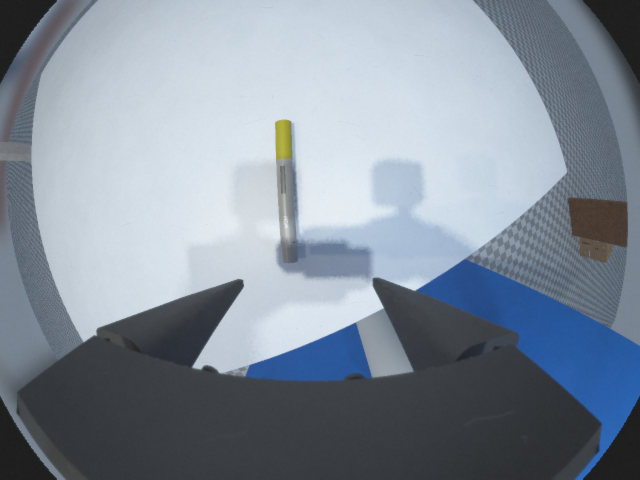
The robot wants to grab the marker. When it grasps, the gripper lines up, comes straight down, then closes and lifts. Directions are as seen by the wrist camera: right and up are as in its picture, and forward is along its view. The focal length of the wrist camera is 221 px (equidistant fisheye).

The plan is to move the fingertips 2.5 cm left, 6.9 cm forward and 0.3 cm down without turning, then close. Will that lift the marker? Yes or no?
No

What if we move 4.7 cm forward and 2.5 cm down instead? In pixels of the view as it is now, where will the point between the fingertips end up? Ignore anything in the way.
(310, 299)

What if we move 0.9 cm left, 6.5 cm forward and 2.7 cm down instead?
(301, 296)

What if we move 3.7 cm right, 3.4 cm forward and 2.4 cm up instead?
(352, 248)

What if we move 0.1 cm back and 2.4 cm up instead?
(306, 250)

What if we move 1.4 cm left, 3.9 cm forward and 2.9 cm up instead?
(293, 242)

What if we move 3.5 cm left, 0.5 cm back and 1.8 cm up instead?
(256, 258)

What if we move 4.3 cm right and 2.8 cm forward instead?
(359, 276)
